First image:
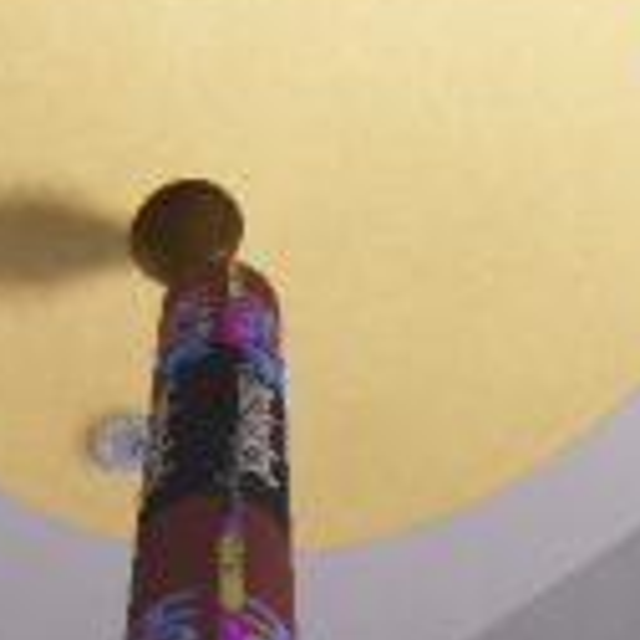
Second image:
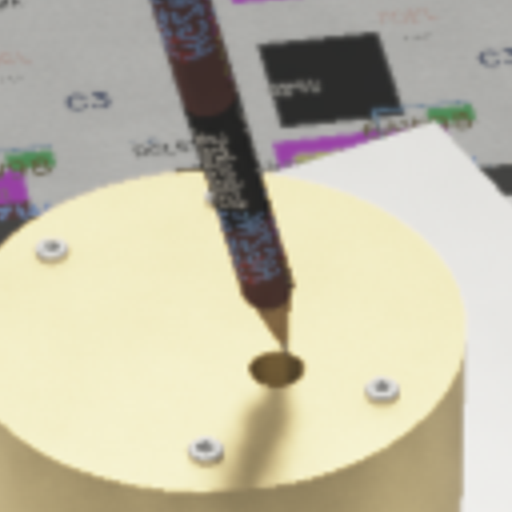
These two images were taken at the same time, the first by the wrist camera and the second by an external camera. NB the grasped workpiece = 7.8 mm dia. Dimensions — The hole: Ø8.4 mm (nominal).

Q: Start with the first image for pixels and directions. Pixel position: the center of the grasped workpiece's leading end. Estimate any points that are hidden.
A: (222, 254)
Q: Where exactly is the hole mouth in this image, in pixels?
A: (186, 233)
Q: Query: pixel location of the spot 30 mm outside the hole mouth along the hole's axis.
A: (318, 414)
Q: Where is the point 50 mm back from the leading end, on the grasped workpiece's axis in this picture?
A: (215, 489)
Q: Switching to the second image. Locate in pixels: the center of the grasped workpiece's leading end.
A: (287, 352)
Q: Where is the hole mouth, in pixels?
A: (277, 369)
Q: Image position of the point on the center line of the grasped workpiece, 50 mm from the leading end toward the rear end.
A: (224, 144)
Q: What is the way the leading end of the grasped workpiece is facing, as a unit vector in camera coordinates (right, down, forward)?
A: [0.16, 0.62, 0.77]
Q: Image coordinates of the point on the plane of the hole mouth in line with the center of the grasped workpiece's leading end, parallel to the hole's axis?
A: (287, 359)
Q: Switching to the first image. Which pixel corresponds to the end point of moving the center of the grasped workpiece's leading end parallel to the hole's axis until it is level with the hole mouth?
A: (217, 247)
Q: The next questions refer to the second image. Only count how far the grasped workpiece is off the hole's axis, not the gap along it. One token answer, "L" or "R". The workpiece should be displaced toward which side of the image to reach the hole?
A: L
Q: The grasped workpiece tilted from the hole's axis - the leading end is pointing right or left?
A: right
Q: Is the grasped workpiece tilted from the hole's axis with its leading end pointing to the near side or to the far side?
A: far side
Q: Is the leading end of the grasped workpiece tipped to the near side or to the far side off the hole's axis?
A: far side
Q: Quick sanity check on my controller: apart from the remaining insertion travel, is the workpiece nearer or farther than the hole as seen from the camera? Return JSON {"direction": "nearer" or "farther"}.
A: {"direction": "farther"}
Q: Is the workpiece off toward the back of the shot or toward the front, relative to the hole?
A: Toward the back
